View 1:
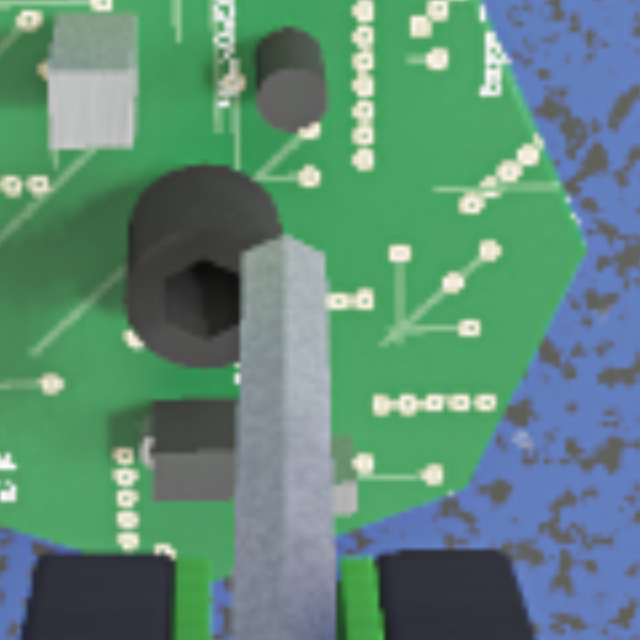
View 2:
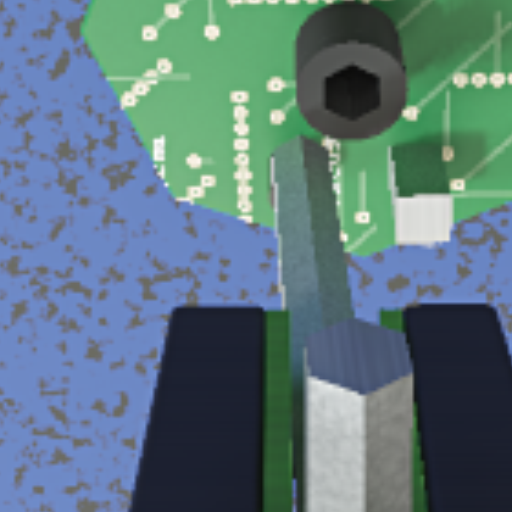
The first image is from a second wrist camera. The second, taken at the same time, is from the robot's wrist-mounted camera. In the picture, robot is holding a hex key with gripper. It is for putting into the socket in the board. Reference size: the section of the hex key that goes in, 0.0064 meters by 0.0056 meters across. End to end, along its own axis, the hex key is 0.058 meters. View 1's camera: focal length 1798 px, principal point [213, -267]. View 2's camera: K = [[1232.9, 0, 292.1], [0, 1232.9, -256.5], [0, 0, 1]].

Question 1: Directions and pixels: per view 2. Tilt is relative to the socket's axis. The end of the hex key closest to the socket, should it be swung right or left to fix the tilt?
It should be swung right.
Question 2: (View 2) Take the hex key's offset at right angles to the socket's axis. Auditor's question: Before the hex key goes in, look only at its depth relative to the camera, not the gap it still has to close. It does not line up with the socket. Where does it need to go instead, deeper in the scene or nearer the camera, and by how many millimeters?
Nearer the camera, 4.9 mm
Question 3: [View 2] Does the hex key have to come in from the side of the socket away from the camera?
Yes
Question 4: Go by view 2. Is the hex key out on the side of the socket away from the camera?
Yes
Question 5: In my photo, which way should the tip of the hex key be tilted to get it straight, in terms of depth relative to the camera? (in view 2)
Toward the camera
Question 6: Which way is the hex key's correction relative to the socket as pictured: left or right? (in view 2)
Right
